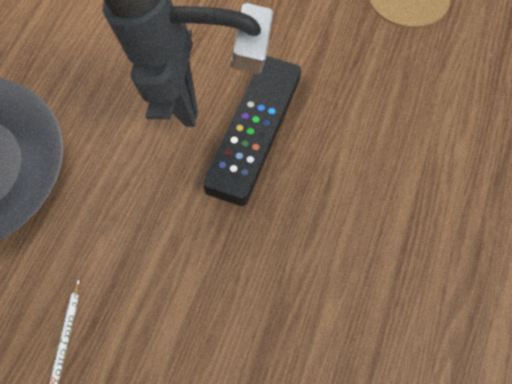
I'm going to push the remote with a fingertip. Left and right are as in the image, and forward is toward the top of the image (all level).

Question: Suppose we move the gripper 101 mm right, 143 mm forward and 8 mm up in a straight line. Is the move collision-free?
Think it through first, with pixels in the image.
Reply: Path of the gripper's tip: (192, 120) to (287, 11)
Height above the table: 28 mm to 35 mm
Nothing is in the way.
Answer: Yes.
